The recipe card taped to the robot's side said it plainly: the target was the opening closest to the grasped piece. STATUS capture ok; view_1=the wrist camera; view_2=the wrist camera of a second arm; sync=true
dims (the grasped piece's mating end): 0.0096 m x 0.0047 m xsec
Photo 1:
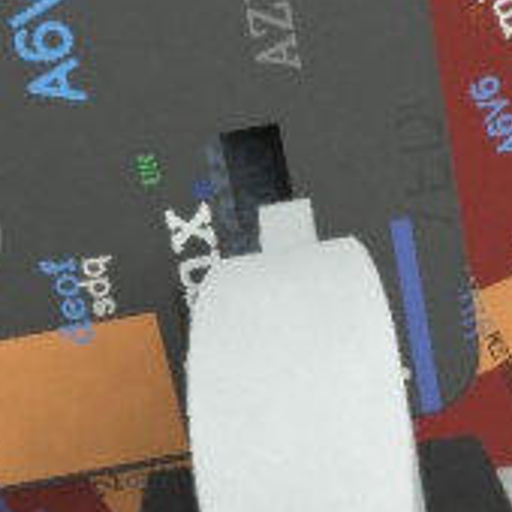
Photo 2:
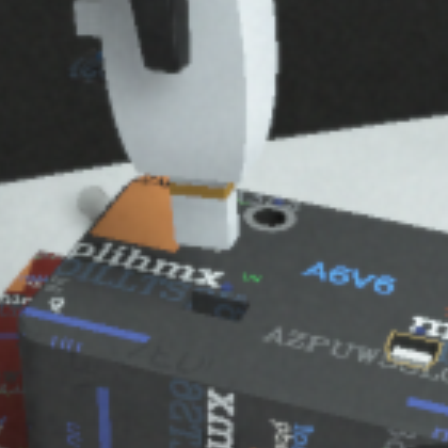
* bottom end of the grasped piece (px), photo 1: (292, 244)
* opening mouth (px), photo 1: (259, 177)
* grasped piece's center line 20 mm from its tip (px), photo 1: (306, 371)
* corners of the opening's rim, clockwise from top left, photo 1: (218, 133), (278, 121), (298, 221), (240, 231)
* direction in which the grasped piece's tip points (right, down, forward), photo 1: [-0.07, -0.55, 0.83]
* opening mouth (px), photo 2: (215, 306)
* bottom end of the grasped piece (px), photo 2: (207, 240)
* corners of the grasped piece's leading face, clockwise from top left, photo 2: (186, 231), (237, 237), (228, 250), (177, 244)
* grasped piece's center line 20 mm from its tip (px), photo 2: (197, 131)
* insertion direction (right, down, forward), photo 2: [-0.03, 0.79, 0.61]
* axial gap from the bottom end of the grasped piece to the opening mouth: 14.7 mm
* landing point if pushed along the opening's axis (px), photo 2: (205, 312)
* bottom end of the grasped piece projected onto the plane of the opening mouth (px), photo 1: (285, 182)

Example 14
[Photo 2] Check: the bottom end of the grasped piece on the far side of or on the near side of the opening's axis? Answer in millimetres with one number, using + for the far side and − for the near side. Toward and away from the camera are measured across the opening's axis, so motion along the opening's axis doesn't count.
-2.0

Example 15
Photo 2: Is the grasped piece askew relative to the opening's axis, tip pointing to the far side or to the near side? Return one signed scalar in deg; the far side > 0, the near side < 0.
-3

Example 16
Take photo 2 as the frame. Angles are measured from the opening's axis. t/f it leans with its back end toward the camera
false

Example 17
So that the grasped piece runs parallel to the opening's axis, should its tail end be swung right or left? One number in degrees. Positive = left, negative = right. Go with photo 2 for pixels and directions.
-6

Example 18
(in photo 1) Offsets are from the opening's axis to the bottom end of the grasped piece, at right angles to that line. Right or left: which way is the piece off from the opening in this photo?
It's off to the right.
